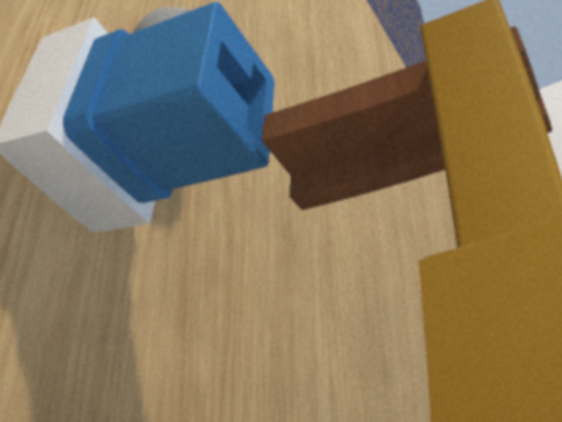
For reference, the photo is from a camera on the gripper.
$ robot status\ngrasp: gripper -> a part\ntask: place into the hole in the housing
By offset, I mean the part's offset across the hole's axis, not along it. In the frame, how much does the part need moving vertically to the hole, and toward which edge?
18.9 mm, toward the top edge
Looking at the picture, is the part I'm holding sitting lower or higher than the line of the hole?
lower
